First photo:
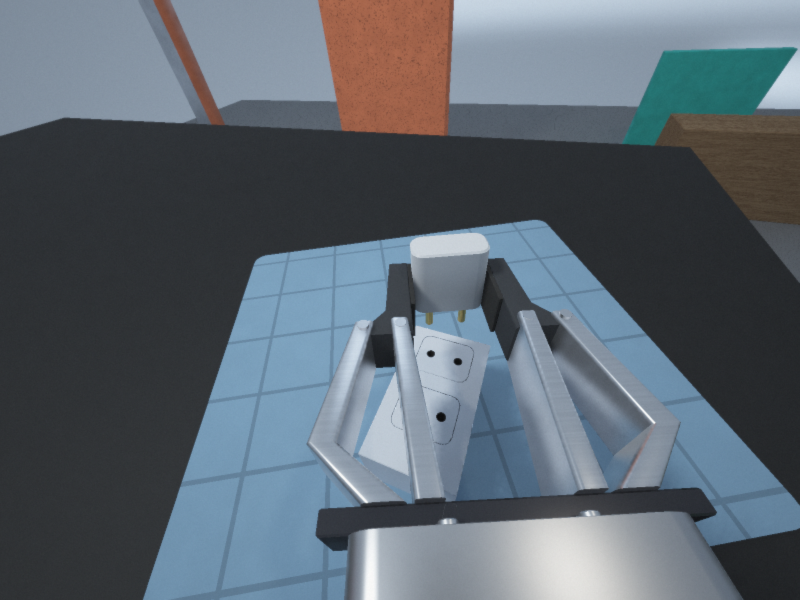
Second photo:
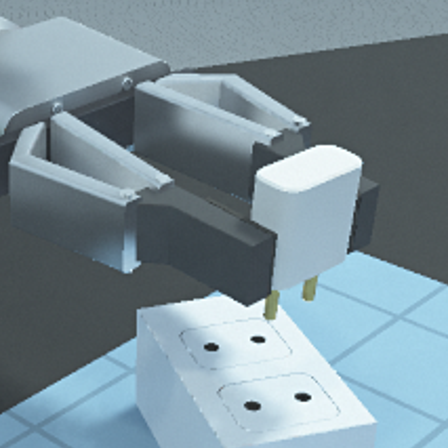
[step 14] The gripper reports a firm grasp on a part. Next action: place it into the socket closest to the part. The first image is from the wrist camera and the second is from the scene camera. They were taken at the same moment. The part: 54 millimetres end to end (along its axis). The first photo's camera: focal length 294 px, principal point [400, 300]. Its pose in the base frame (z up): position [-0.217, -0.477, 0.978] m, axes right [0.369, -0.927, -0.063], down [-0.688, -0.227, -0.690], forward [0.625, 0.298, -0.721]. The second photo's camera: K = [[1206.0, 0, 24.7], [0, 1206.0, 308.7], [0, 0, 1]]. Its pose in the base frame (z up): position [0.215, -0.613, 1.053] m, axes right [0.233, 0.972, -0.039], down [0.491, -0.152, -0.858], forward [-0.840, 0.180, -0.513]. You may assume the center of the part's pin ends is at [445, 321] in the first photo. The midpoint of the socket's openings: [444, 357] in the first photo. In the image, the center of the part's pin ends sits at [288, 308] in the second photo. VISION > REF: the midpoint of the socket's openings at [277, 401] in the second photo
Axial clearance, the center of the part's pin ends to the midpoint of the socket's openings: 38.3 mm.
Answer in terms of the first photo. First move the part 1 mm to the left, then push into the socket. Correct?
No. That move goes the wrong way. Tilt the part's top 4° toward the viewer, pivoting on its tip. Turn it 24° clockwise, as seen from its top. Move the part 1 mm to the right. Then guide it straight in.
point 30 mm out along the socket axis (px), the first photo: [446, 330]
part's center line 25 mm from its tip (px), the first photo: [446, 289]
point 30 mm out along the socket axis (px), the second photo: [283, 329]
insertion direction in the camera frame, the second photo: [0.04, 0.86, 0.51]
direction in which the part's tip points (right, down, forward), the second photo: [0.00, 0.83, 0.55]
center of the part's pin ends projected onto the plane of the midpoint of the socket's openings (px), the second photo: [281, 401]
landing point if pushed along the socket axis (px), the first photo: [442, 357]

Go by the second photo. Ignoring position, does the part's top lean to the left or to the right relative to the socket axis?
right

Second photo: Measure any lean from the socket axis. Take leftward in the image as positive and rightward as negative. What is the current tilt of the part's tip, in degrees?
3°
